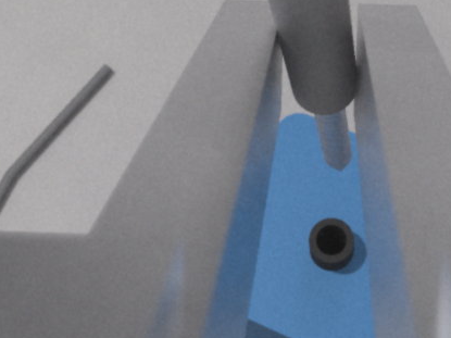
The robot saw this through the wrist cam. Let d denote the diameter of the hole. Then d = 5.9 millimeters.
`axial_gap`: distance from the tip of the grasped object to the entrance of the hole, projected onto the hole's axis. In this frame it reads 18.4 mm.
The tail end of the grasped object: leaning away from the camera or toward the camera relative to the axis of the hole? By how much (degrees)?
toward, 1.2°
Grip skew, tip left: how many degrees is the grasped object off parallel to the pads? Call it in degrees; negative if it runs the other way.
-5.6
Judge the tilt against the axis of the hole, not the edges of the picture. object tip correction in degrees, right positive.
-3.6
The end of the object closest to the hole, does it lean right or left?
It leans right.
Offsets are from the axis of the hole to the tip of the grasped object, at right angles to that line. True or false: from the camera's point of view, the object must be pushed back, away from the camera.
False
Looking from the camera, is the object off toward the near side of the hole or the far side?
Far side
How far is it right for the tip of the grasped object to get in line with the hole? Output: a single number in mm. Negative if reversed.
-1.9
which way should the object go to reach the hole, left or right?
left
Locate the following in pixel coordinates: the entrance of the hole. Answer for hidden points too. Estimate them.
[331, 239]
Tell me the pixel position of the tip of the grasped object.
[340, 169]
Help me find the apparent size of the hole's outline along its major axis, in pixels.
31 px
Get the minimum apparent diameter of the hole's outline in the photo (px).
30 px
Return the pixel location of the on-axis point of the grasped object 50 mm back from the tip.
[315, 36]
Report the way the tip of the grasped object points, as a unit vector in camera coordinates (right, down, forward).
[0.08, 0.48, 0.87]
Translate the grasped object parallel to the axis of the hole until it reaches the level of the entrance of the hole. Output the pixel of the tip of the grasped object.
[340, 203]
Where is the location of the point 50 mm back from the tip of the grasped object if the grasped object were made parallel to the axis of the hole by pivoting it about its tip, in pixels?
[340, 29]
